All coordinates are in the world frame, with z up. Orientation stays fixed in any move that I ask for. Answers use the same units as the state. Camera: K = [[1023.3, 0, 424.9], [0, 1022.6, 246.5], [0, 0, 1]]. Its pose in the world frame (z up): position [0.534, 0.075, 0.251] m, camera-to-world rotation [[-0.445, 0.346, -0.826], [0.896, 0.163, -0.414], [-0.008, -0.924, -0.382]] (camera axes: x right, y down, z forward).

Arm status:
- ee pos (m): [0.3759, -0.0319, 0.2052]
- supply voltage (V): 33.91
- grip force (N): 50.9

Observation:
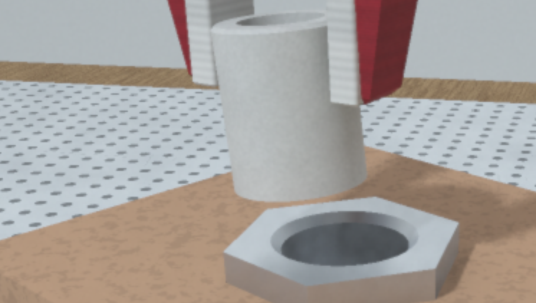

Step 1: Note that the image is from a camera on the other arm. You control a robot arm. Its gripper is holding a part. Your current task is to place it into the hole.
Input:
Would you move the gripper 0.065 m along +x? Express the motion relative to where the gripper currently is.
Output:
[0.0650, 0.0000, 0.0000]

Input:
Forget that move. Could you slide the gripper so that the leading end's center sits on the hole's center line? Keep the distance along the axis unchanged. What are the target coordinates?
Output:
[0.3688, -0.0269, 0.2052]
